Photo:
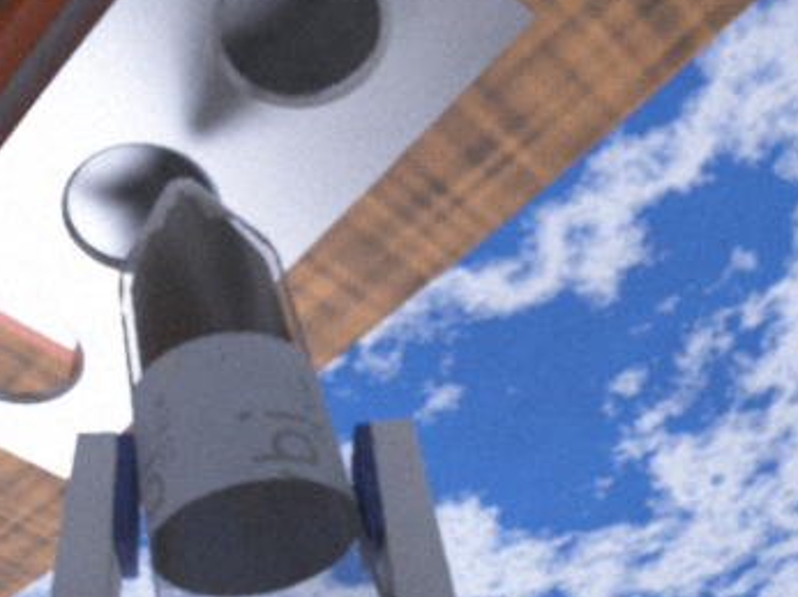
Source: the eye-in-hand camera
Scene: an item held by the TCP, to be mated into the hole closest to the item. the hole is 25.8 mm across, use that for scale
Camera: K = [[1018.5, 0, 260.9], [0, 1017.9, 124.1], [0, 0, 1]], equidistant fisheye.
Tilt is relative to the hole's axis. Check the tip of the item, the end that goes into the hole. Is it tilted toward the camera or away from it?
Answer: Toward the camera
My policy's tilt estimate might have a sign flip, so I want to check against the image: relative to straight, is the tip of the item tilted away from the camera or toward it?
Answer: The tip is tilted toward the camera.
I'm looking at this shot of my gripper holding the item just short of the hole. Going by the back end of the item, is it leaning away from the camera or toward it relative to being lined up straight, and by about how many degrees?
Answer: Away from the camera, 2°
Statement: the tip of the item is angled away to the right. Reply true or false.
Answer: false
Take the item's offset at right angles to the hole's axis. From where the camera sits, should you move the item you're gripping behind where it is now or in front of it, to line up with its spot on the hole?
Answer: Behind
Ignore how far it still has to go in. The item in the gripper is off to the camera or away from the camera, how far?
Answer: To the camera, 10.0 mm.
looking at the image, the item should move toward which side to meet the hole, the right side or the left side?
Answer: the left side
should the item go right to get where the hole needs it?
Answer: no
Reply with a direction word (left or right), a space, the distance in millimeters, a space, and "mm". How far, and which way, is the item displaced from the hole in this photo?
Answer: right 6.7 mm
